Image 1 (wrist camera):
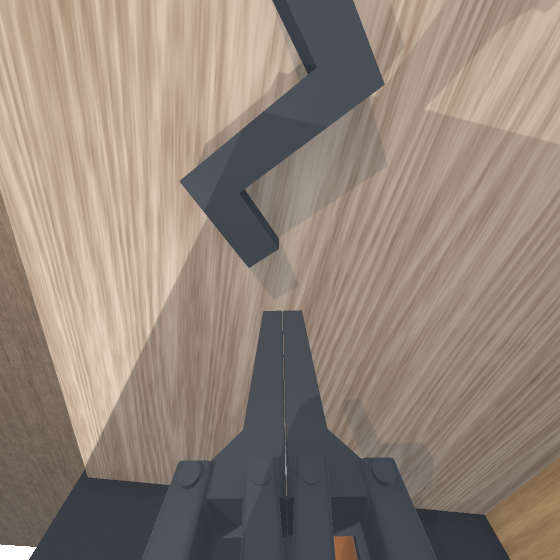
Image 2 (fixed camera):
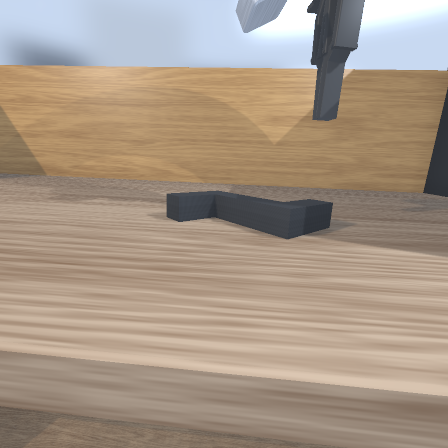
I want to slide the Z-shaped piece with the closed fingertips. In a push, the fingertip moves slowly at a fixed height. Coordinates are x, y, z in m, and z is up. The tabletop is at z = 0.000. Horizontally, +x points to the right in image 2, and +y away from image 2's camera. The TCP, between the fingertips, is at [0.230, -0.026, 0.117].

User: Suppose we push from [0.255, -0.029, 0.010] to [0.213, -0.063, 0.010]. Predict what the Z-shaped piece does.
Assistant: It slides, and turns clockwise by about 15° (seen from above).
